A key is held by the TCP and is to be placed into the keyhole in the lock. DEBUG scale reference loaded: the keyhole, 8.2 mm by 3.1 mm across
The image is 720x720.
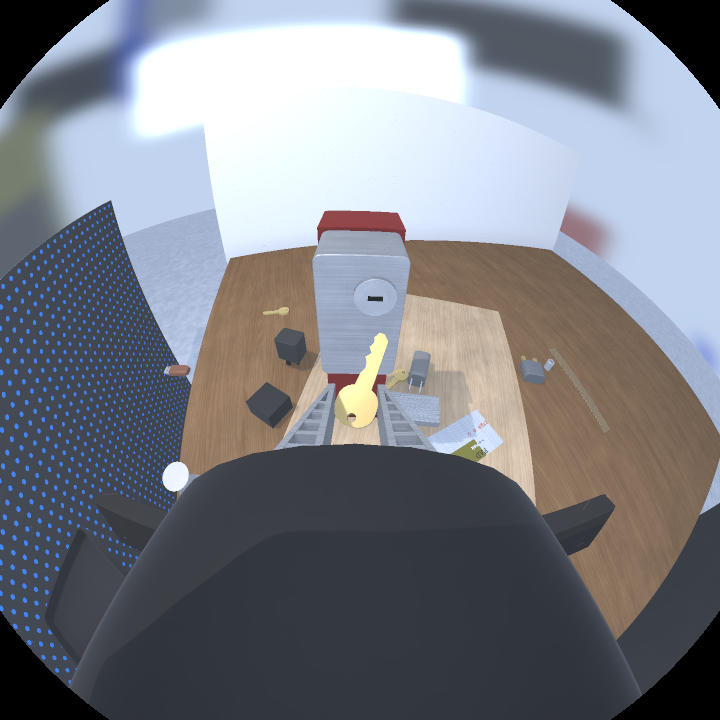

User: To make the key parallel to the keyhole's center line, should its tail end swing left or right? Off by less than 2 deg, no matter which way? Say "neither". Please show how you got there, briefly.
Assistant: Leading end at (382, 334)
30 mm back along its center line: (360, 394)
If it were straight, that would be at (386, 384)
The difference has a component of 27.5 px left
At about 2.42 px/mm, that's 27.5 / 2.42 = 11.4 mm
Its tail end leans asin(11.4 / 30) = 22° that way, so its leading end points right
Answer: Right
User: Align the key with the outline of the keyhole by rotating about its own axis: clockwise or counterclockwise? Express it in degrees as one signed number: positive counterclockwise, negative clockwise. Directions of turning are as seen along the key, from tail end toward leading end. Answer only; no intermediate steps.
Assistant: -1
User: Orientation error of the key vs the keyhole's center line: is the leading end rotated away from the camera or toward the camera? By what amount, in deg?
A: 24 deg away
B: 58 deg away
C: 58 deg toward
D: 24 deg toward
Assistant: D
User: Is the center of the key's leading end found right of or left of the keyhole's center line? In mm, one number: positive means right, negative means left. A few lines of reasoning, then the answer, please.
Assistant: Leading end at (382, 334), keyhole at (375, 298)
Gap along the axis ≈ 27.0 mm
Pushed straight in, it lands at (379, 302)
Its miss has a component of 3.4 px right
Scale that way ≈ 1.85 px/mm
Offset = 3.4 / 1.85 = 1.8 mm
Answer: 1.8
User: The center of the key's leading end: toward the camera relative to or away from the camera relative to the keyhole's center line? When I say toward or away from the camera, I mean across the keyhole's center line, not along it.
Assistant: Away
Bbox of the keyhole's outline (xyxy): [367, 296, 383, 301]
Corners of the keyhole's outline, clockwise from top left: (367, 296), (383, 296), (382, 301), (367, 300)
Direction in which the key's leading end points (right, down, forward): [0.34, -0.89, 0.30]
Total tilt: 32 deg
